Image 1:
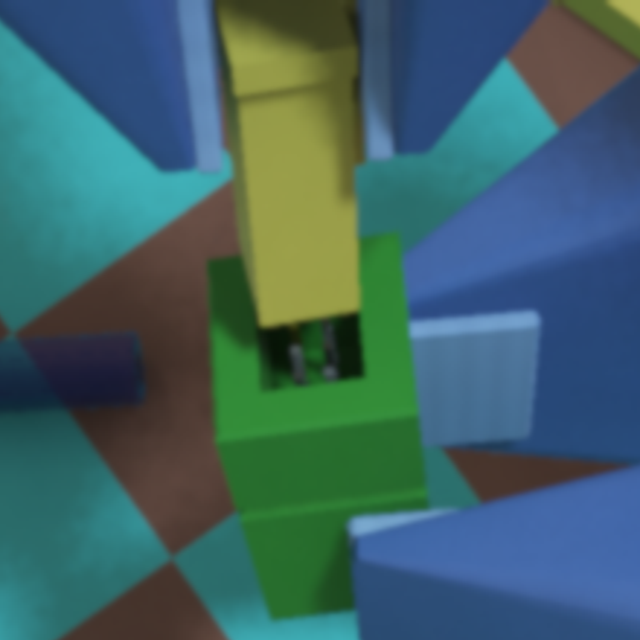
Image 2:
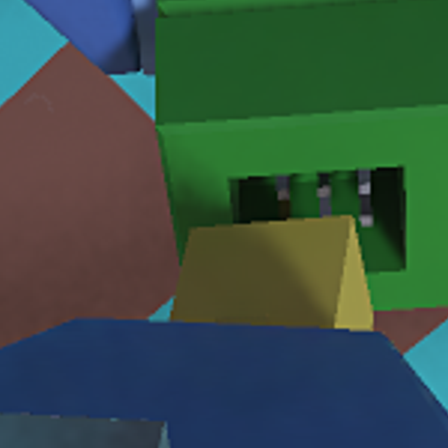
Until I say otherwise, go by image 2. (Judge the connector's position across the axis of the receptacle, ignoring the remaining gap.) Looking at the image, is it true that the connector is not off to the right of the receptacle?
Yes
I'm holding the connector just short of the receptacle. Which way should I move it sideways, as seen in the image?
Right.
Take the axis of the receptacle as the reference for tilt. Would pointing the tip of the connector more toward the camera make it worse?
No
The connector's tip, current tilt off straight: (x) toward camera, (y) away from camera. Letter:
y
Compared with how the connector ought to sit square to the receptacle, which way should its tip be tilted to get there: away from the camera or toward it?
Toward it
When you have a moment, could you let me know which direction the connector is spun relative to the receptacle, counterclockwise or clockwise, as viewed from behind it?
Counterclockwise
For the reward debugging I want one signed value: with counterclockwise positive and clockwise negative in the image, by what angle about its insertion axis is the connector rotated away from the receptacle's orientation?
8°
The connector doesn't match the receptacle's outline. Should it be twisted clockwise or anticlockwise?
clockwise
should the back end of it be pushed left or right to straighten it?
right
